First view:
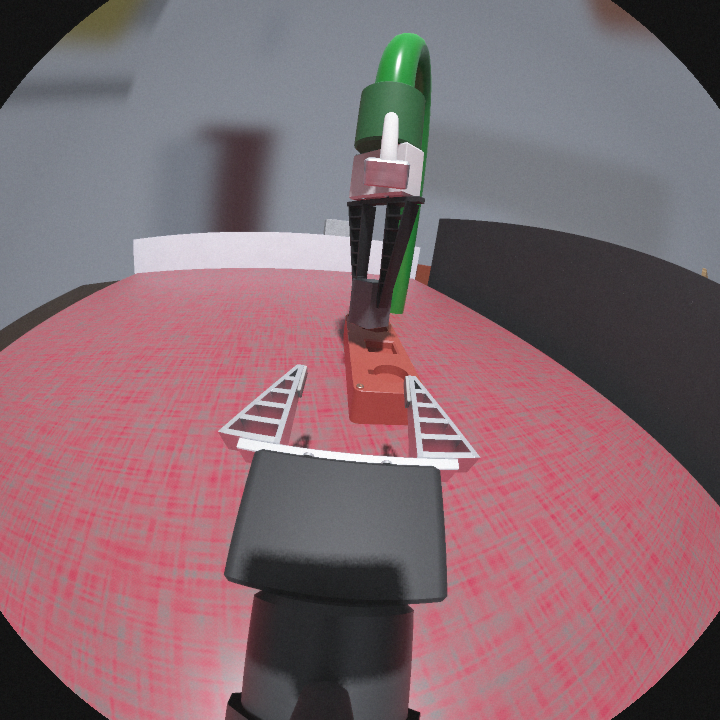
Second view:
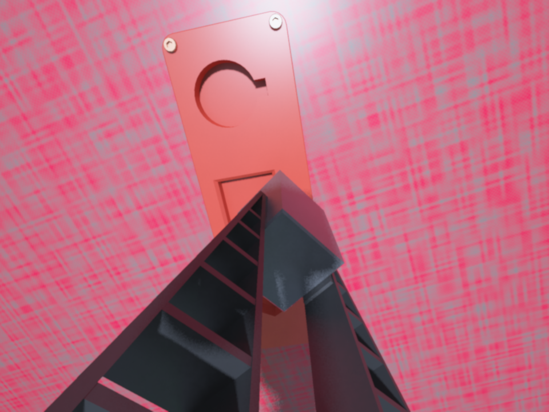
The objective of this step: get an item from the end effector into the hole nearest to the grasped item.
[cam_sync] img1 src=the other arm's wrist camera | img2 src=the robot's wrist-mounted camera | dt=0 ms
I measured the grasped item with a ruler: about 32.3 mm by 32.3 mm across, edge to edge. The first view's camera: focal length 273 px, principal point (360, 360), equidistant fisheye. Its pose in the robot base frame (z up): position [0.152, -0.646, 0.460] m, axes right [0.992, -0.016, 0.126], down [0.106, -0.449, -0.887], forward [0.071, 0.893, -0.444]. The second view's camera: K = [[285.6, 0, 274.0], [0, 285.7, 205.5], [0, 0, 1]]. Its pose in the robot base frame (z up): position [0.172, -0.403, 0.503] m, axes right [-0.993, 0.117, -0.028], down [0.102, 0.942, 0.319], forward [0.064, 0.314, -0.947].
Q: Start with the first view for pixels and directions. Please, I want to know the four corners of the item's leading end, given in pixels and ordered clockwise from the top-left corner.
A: (349, 322), (368, 320), (386, 326), (367, 329)
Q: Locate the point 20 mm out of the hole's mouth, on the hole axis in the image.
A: (384, 330)
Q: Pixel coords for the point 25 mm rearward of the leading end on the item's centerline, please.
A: (370, 303)
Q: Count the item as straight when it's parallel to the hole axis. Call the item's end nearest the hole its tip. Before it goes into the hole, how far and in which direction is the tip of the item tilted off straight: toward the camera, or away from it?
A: 4.2° toward the camera
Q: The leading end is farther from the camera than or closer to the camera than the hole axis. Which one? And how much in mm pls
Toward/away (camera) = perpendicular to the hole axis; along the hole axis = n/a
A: 5.2 mm closer
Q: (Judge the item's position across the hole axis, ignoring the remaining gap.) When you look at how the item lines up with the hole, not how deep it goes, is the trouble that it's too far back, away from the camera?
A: No
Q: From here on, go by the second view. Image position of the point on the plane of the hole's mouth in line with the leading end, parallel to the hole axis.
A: (281, 196)
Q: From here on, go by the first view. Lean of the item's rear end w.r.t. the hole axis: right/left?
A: left
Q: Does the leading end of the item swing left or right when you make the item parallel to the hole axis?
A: left
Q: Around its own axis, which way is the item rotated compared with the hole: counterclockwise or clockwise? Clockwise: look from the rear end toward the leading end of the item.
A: counterclockwise
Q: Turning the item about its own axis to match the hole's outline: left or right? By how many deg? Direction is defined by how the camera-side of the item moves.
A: 36.0 degrees left
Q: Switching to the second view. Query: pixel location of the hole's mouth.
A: (250, 204)
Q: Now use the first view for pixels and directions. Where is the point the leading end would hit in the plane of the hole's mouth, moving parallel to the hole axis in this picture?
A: (365, 345)
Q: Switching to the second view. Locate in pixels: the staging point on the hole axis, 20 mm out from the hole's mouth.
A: (246, 215)
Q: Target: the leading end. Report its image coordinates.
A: (280, 210)
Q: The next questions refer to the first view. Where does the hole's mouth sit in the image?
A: (381, 346)
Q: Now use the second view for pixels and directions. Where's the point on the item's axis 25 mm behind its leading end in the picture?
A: (281, 233)
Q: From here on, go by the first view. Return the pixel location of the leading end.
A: (368, 324)
